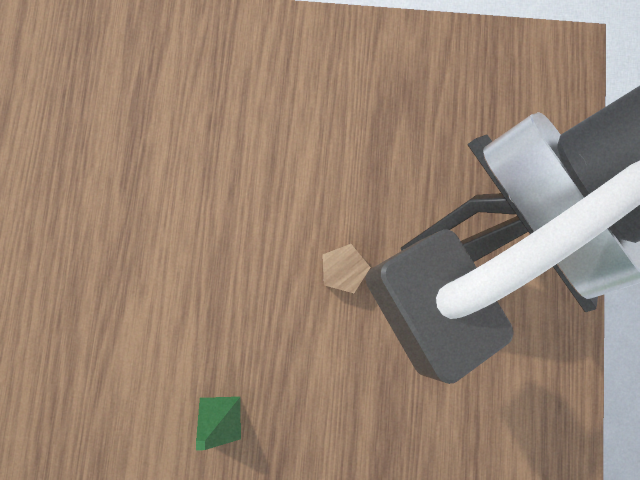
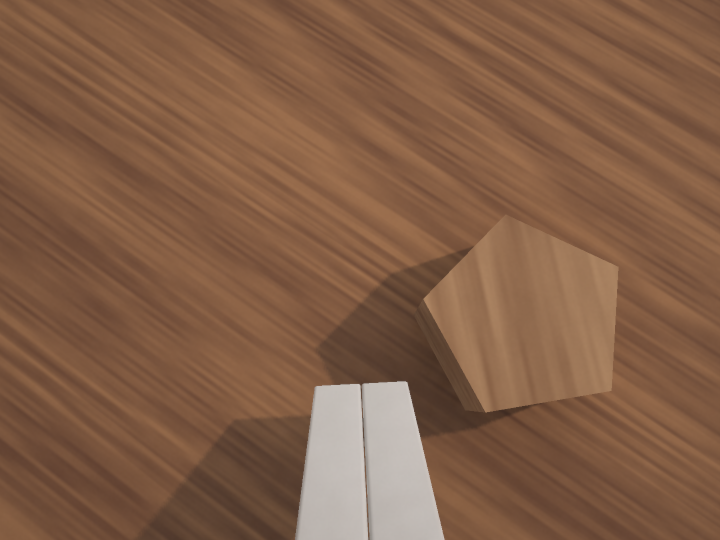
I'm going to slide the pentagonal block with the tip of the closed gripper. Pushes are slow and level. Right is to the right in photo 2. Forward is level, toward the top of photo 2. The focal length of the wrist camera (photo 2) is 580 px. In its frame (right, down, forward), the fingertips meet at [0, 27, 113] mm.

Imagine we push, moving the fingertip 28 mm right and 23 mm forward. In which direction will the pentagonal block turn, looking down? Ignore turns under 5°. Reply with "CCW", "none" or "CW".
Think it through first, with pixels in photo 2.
The push goes from [362, 407] to [501, 293].
In photo 2, it goes mostly right.
The center of mass is at [514, 321]. Projected to the push's height, it's at [518, 319].
The push's line passes above the center of mass.
Pushing right, above the center of mass, turns it clockwise.
Answer: CW
